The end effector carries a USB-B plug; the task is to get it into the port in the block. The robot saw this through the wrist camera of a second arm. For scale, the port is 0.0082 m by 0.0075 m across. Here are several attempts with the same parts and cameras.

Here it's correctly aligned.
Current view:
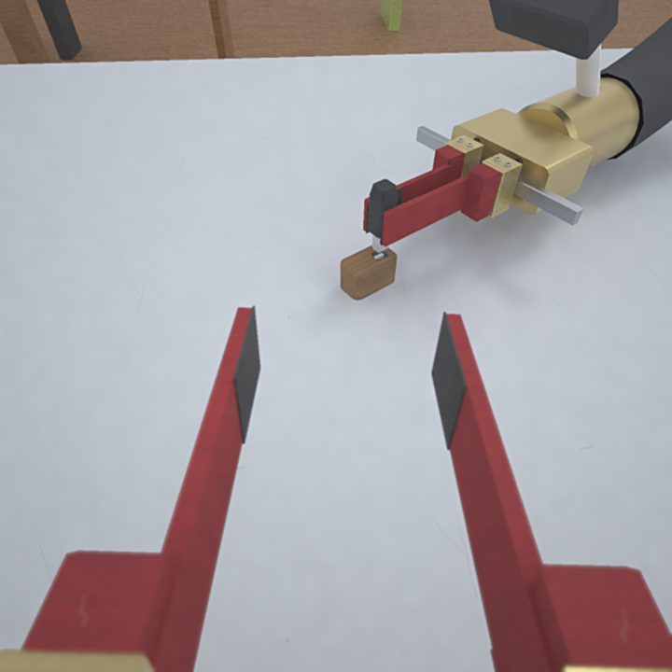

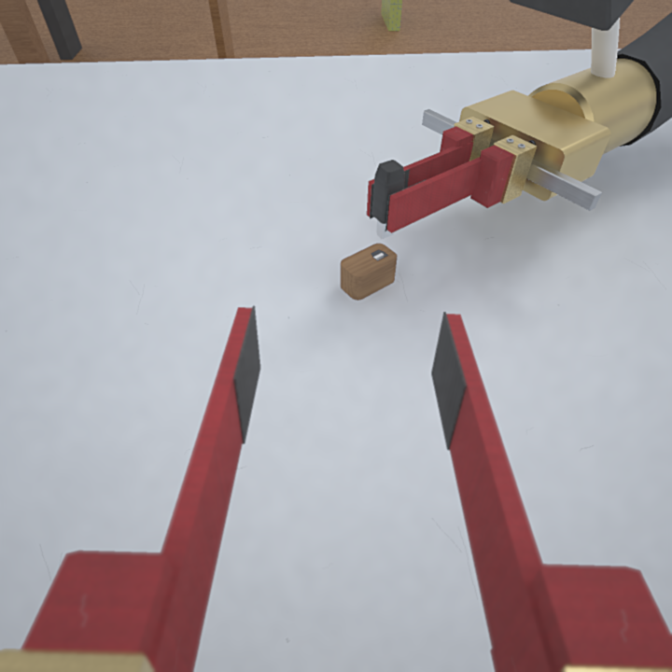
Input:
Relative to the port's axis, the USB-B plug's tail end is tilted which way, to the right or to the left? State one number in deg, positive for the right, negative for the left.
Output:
1
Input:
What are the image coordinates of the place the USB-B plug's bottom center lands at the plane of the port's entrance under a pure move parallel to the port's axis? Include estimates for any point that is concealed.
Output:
(381, 262)
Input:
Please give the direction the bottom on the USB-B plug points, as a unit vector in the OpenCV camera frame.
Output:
[-0.01, 0.65, 0.76]
